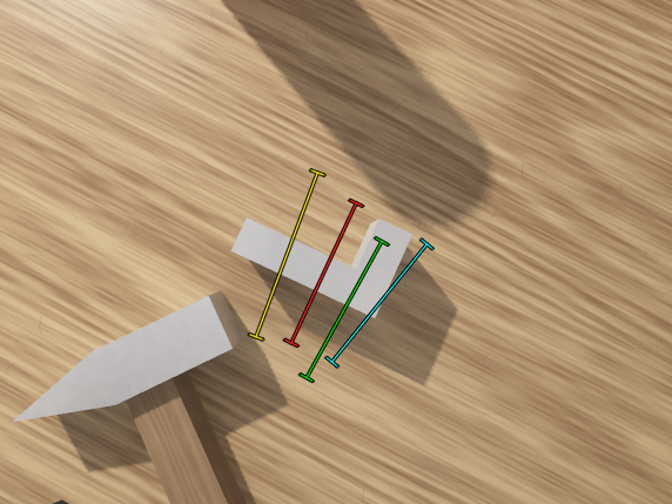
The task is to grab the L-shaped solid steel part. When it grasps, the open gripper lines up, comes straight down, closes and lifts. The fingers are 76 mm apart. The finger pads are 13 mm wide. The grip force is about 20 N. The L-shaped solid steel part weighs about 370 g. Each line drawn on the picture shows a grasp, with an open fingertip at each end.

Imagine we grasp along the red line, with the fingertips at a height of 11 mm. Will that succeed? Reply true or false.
true
